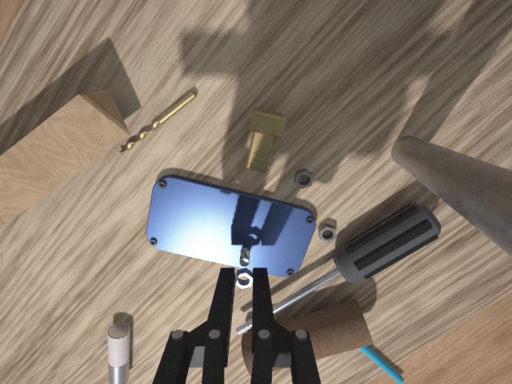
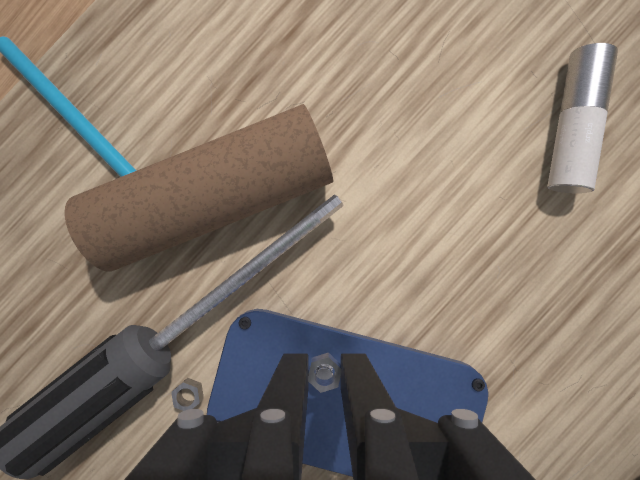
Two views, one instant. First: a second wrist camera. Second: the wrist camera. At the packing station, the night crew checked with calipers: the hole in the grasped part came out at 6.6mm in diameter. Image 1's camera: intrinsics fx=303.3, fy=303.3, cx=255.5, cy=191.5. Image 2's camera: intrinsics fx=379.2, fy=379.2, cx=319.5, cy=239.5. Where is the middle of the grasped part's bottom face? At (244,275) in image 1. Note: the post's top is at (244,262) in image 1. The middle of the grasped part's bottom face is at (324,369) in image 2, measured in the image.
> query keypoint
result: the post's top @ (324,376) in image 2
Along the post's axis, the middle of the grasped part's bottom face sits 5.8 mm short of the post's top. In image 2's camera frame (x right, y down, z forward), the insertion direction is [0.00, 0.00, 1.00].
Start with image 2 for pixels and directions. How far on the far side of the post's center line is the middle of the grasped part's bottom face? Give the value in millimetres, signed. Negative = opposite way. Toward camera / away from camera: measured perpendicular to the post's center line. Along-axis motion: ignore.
-4.4
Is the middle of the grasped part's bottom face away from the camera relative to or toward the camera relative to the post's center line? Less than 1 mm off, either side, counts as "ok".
toward
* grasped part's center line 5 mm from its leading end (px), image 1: (243,280)
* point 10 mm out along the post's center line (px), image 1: (243,273)
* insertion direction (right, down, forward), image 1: [0.00, -0.38, 0.93]
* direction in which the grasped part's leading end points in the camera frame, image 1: [0.00, -0.38, 0.93]
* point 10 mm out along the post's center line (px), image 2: (324,388)
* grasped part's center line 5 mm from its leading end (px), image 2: (324,374)
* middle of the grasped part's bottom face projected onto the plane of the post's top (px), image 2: (324,363)
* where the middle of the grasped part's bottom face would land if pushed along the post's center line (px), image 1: (244,268)
